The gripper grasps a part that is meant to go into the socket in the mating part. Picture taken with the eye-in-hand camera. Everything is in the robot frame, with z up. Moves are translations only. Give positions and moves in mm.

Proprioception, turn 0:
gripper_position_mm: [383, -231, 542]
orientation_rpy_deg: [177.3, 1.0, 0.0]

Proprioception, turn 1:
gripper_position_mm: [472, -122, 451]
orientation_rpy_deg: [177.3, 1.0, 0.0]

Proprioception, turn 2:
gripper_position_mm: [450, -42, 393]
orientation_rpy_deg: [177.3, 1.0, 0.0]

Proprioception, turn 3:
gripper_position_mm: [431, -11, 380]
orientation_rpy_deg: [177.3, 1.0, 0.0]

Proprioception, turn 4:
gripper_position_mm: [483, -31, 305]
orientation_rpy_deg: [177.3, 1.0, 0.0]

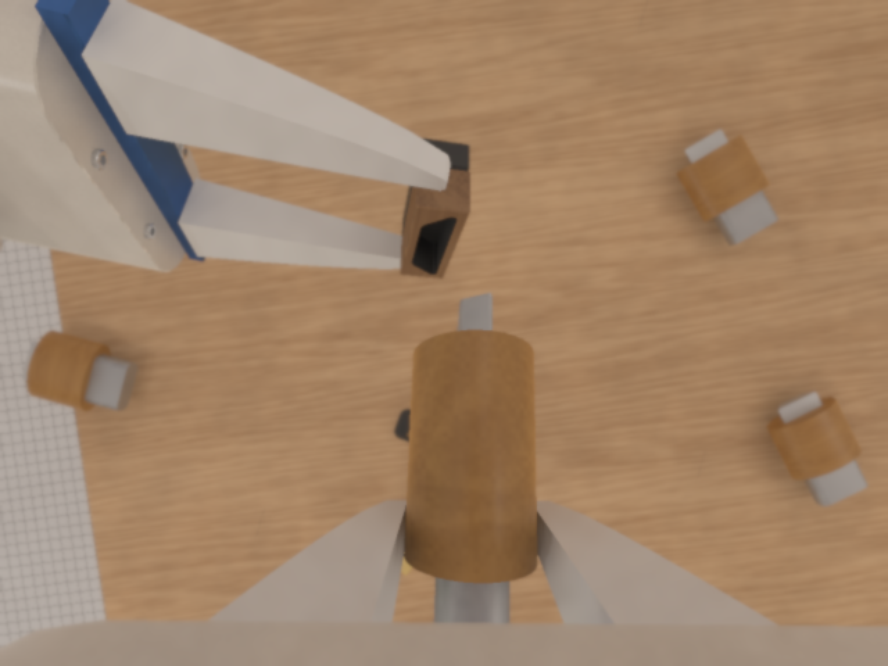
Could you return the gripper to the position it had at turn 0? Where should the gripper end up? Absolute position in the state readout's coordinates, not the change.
[383, -231, 542]
